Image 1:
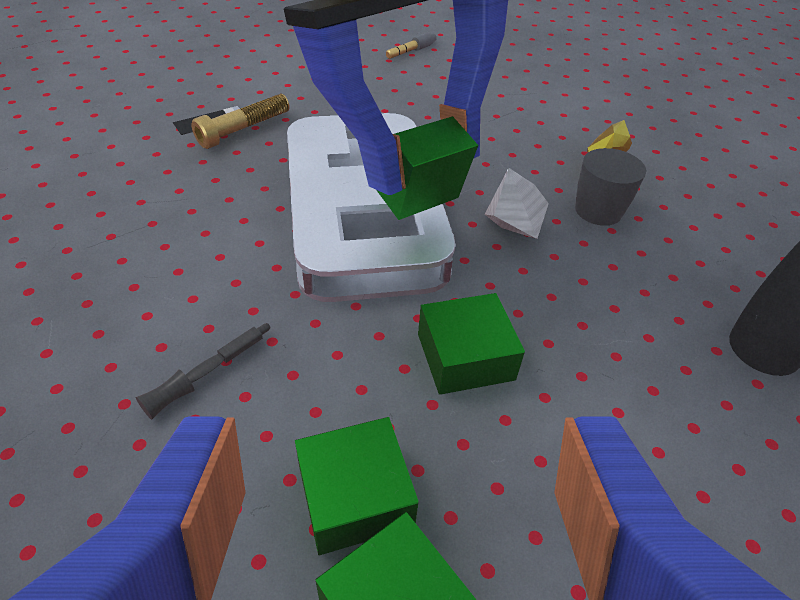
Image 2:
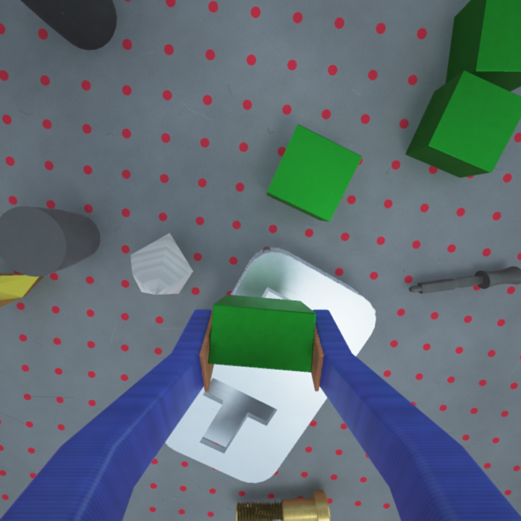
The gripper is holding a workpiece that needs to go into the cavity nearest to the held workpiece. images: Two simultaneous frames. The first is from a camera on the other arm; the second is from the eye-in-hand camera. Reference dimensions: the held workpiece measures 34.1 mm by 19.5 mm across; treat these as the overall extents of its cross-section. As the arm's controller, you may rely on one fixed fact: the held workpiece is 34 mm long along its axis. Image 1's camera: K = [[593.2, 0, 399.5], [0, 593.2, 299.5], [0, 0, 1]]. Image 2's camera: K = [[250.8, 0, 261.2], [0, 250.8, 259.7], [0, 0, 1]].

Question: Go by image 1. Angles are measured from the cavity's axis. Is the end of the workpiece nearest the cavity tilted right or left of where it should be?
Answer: left

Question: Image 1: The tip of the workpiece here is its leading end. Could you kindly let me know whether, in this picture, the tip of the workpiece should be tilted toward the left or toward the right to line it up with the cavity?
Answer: The tip should be tilted toward the right.

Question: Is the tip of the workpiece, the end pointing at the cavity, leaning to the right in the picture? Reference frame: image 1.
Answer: No

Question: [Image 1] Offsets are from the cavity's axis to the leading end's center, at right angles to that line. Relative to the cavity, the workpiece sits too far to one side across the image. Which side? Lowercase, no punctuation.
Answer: right

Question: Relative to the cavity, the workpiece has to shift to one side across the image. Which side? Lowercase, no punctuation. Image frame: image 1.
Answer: left

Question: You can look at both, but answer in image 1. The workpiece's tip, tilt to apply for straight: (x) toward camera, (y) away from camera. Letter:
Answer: x

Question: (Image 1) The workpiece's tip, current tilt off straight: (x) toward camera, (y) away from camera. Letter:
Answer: y

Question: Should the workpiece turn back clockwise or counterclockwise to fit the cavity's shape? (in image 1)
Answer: clockwise

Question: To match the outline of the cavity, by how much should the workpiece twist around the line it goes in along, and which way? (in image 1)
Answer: Clockwise, 24.5°.

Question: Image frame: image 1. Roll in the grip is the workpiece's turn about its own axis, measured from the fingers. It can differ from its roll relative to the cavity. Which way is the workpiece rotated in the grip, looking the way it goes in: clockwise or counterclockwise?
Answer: clockwise

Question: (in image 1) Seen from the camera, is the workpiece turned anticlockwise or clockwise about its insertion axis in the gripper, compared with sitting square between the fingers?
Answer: Clockwise

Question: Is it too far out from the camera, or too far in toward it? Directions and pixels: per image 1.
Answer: Too far out from the camera, 1 mm.
